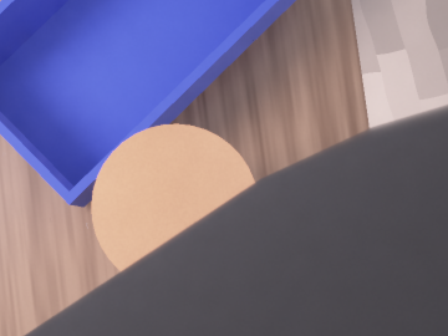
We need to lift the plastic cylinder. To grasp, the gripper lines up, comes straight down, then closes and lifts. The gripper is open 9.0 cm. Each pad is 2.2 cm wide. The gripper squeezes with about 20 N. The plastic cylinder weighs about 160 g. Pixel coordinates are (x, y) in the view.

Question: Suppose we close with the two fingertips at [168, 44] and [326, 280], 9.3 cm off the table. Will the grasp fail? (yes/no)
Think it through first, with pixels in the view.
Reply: Way in: clear.
The fingers overlap it by 2.4 cm from their tips.
They meet a corner or a slope.
That's too steep for friction to hold.
Answer: yes
